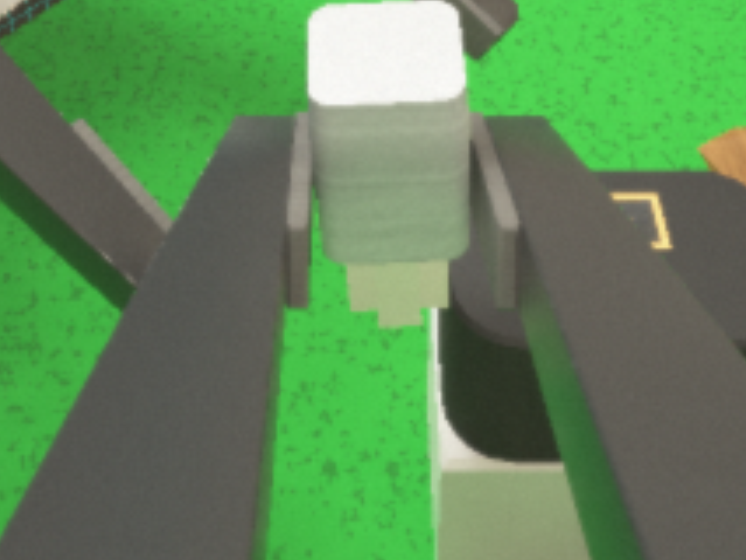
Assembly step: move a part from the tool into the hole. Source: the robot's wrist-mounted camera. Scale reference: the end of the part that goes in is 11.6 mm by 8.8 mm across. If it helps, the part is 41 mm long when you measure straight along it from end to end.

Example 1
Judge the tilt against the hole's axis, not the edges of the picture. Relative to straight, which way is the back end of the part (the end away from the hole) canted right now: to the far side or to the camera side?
Camera side
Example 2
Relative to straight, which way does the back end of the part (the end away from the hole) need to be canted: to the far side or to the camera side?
Far side
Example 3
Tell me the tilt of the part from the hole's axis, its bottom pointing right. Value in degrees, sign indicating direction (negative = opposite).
1
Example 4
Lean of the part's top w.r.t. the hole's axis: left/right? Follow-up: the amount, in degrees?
left, 1°
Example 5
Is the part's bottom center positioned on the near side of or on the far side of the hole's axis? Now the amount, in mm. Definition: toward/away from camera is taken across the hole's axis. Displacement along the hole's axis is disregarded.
near side, 18 mm
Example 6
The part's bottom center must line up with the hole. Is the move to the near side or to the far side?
far side
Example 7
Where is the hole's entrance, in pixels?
(610, 221)
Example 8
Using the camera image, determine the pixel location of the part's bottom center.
(398, 285)
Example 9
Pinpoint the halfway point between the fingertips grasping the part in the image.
(388, 145)
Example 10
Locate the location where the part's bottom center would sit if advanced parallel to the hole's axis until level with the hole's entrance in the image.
(398, 307)
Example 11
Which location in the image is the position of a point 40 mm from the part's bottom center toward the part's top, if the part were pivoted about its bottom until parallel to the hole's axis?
(399, 36)
